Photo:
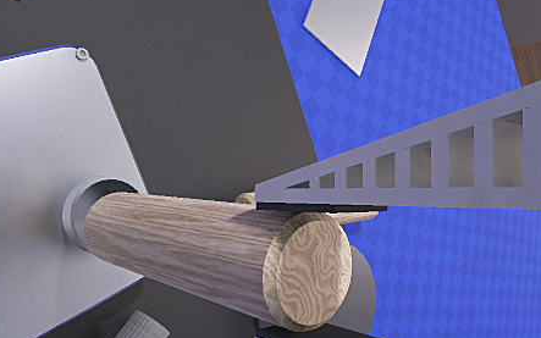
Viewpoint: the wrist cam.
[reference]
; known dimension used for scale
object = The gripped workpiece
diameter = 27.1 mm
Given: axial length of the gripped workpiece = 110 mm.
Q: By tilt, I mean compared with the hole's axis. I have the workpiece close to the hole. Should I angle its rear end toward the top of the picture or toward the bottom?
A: Top
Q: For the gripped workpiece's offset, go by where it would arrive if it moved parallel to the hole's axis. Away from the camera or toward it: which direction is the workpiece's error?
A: Toward the camera.
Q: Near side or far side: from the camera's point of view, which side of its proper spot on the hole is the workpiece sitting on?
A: Near side
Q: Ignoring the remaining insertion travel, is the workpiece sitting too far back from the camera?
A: No.
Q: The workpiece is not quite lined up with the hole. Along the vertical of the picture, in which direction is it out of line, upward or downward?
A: Downward
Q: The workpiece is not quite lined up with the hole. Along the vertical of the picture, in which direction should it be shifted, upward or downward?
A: Upward
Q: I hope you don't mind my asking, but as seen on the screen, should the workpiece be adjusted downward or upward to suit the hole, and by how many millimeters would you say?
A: Upward, 4 mm
